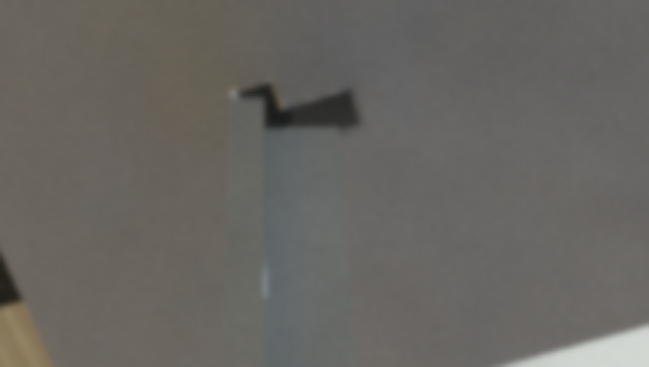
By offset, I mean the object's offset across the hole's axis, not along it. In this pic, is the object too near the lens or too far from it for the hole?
Too near
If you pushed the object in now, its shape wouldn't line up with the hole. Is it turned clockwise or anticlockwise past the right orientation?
It's turned clockwise past it.
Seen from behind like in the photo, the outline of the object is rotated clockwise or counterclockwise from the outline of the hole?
clockwise
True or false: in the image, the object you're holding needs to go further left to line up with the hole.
False
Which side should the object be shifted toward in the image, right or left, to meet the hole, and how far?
Right, 2.1 mm
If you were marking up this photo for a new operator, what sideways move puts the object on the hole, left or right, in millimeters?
Right, 2.1 mm
